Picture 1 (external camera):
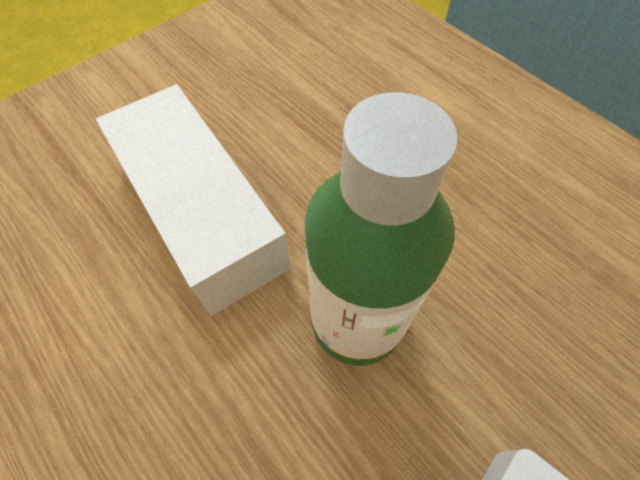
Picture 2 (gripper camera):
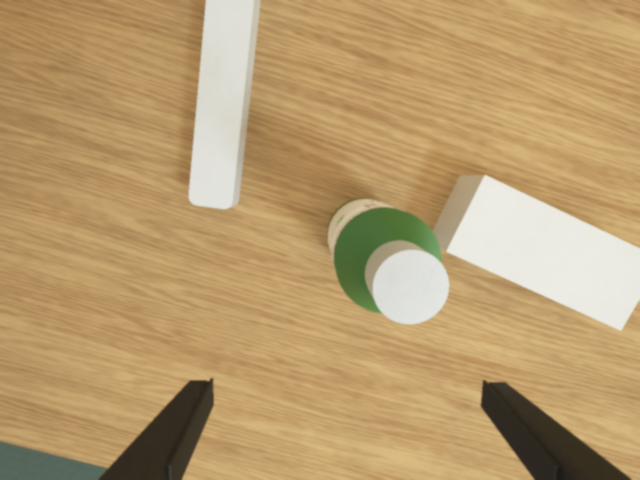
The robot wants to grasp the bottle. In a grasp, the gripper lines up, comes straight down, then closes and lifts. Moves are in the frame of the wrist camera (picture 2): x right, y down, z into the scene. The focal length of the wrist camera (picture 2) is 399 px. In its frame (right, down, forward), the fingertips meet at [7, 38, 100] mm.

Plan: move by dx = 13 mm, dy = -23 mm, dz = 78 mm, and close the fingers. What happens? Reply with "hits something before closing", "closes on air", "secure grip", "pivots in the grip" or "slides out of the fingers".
secure grip

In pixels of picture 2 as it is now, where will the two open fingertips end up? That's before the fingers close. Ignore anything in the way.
[290, 272] and [440, 274]

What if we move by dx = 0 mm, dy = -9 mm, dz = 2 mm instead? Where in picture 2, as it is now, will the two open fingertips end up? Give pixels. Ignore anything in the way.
[215, 354] and [478, 356]

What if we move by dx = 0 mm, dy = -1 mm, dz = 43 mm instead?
[245, 344] and [433, 345]

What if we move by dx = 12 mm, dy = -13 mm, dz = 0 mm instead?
[262, 340] and [528, 343]

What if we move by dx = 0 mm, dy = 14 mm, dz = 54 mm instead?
[251, 375] and [424, 376]

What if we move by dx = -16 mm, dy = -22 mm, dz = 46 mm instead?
[202, 282] and [386, 284]

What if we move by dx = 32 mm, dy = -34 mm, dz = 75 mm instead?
[333, 249] and [485, 251]

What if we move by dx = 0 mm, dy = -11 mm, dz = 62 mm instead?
[254, 305] and [419, 307]
